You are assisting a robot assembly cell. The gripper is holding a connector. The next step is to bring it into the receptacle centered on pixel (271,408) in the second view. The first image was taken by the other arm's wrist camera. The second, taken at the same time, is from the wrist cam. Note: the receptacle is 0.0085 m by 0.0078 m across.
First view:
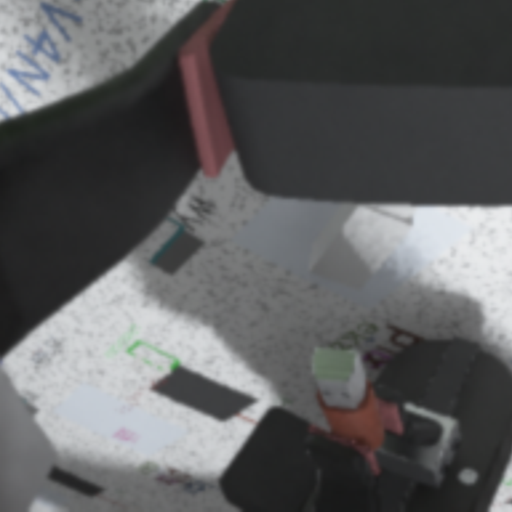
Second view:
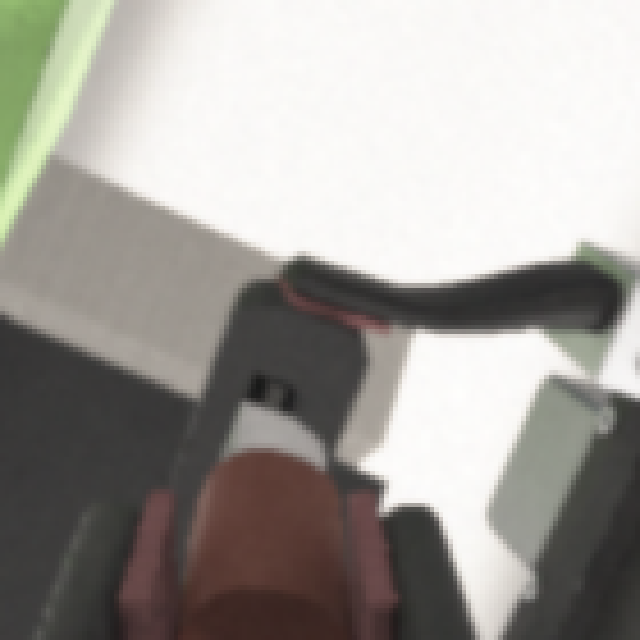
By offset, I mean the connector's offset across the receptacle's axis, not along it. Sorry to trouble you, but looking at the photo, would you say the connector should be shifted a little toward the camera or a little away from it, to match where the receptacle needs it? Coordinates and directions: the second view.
away
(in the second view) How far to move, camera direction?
17.4 mm away from the camera.
